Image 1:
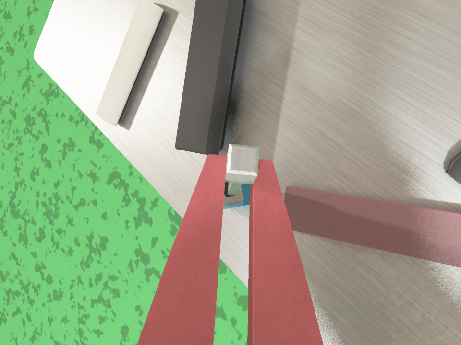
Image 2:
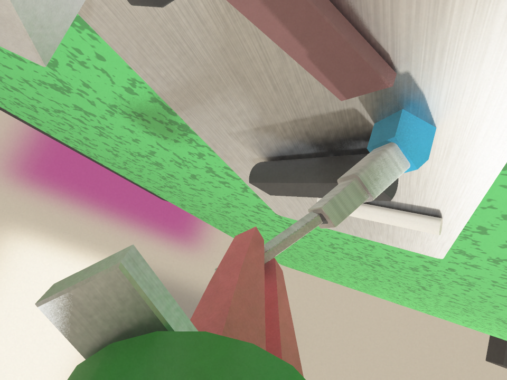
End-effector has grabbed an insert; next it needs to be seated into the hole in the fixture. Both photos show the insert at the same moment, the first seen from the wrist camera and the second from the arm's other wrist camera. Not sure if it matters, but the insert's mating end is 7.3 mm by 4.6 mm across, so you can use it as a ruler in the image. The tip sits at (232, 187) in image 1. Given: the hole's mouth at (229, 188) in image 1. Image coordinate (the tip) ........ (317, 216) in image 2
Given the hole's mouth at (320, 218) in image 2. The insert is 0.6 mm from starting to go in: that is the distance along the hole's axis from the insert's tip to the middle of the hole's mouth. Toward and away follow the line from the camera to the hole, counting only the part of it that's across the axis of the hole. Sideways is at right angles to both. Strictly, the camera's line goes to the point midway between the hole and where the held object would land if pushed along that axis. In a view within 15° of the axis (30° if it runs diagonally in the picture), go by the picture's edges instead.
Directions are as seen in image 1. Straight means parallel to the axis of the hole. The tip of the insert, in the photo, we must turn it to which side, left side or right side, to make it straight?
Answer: right

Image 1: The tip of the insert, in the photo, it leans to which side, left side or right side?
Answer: left

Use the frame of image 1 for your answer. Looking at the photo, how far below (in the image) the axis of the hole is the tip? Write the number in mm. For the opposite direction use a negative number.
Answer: -0.2

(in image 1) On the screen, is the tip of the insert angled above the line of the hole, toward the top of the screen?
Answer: No

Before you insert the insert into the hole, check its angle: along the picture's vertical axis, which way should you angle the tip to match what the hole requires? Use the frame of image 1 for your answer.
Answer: Up

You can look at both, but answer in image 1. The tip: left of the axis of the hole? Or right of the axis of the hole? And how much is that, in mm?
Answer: Right, 1.8 mm

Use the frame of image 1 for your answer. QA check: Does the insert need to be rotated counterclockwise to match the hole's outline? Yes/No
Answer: Yes

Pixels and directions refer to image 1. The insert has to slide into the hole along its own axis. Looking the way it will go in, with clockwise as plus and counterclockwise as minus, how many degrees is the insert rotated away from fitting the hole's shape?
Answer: +15°
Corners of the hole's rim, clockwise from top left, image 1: (222, 180), (233, 178), (236, 195), (225, 197)
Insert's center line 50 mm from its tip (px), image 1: (243, 159)
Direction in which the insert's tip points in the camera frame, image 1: [-0.06, 0.24, 0.97]
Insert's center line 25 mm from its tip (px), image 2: (271, 249)
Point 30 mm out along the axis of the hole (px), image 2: (270, 262)
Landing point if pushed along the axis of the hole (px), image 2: (318, 215)
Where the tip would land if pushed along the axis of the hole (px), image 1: (232, 187)

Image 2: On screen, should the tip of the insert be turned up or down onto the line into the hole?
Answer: up

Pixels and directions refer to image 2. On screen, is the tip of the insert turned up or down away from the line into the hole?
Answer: down
